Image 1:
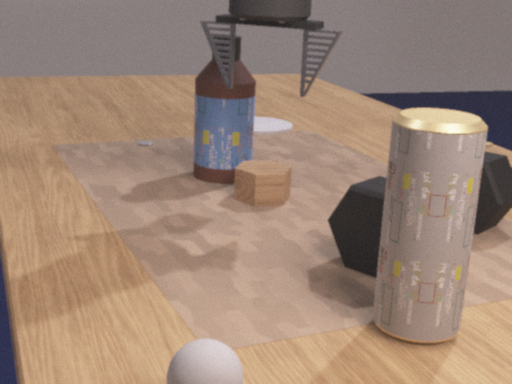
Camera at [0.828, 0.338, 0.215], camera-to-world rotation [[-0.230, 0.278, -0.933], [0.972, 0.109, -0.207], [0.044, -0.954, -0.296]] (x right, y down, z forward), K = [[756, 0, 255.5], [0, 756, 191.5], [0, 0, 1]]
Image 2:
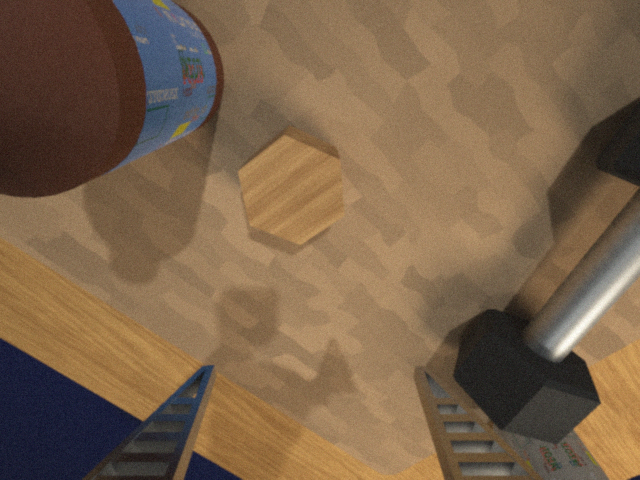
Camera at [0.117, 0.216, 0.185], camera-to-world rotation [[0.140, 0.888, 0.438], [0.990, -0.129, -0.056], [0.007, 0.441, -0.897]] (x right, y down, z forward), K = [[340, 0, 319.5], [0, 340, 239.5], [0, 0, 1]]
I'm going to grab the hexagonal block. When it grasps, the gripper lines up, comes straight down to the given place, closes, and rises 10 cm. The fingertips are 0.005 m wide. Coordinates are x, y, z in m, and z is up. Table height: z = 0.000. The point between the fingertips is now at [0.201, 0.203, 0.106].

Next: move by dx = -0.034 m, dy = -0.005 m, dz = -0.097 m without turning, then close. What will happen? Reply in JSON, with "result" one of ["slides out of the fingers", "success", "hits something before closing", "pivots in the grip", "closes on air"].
{"result": "success"}

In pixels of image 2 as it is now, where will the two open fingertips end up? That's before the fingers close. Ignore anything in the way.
[237, 181] and [356, 182]

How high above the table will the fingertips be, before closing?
0.009 m

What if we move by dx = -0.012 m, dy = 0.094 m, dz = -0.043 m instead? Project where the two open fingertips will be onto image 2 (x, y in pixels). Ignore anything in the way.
[466, 238] and [623, 239]

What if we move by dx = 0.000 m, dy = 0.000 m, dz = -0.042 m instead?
[242, 293] and [389, 293]

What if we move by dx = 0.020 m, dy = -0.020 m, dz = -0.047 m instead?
[211, 328] and [346, 328]

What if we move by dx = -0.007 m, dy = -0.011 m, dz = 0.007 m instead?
[166, 376] and [381, 376]

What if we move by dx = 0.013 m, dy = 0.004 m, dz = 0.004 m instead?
[235, 408] and [431, 408]

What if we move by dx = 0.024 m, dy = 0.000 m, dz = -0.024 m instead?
[246, 367] and [400, 368]

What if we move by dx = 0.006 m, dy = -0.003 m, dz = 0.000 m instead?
[212, 385] and [406, 385]

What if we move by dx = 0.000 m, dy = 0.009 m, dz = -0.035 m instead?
[260, 300] and [415, 301]
